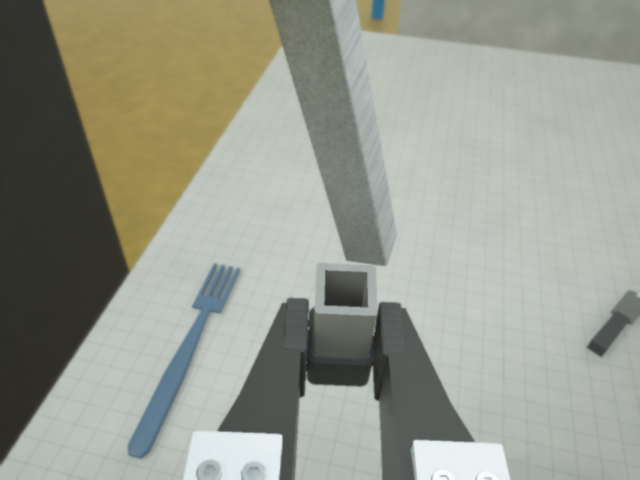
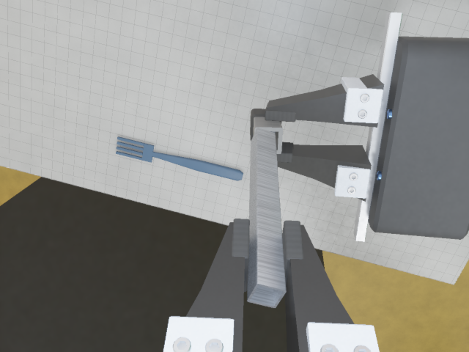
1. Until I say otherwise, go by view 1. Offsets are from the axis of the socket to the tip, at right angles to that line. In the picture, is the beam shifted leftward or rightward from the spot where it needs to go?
It's shifted rightward.
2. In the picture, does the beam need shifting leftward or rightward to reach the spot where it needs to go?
It needs shifting leftward.
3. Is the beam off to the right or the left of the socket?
It's off to the right.
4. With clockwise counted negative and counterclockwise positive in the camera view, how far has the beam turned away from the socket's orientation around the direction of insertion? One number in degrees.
-18°
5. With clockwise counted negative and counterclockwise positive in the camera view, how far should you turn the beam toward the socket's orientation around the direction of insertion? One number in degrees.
+18°
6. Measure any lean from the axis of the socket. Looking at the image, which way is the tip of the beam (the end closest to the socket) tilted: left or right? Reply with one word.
right
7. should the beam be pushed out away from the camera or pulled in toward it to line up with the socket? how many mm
pulled in toward the camera, 4.4 mm
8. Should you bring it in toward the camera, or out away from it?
In toward the camera
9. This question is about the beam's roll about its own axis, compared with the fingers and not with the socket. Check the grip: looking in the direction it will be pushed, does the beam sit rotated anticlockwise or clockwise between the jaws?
It sits rotated clockwise between the jaws.
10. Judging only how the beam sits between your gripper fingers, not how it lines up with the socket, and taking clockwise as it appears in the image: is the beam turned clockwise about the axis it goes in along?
Yes
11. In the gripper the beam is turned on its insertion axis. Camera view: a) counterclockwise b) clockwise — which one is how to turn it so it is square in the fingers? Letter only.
a
